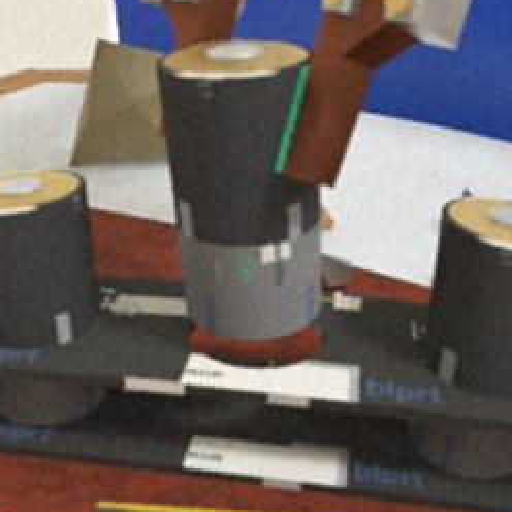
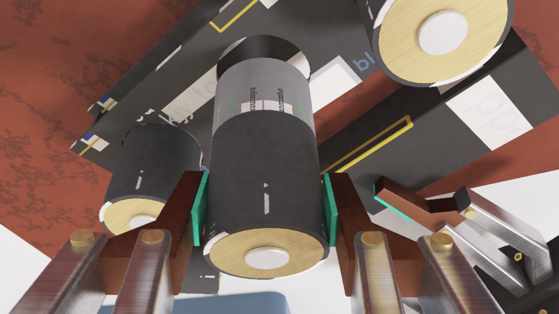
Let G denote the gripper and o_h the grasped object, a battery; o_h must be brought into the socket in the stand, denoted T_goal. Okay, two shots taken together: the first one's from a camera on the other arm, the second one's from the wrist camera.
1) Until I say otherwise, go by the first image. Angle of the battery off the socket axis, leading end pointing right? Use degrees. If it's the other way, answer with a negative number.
+3
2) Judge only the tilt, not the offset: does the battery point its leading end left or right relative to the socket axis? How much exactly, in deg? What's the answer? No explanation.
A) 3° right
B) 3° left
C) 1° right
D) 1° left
A
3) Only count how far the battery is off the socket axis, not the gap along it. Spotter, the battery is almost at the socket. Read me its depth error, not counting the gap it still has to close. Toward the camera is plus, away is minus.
+0.7 mm
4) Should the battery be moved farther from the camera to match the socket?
Yes
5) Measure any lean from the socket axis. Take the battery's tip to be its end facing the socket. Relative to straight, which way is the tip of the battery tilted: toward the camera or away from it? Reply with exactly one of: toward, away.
away
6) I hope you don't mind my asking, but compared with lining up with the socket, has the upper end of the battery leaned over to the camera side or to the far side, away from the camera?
Camera side
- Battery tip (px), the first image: (253, 303)
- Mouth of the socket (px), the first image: (256, 333)
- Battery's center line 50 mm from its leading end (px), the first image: (239, 104)
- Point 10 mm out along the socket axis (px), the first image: (256, 297)
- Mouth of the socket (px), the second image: (263, 77)
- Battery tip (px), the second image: (262, 94)
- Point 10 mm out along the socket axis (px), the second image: (263, 94)
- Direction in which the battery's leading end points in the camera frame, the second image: [-0.04, -0.78, 0.62]
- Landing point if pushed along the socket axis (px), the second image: (263, 79)
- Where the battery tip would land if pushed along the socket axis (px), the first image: (252, 334)
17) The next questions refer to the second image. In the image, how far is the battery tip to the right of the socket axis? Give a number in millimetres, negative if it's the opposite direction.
0.0
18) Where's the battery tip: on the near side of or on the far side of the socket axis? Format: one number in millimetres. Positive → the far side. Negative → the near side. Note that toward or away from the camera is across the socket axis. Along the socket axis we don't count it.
+1.2
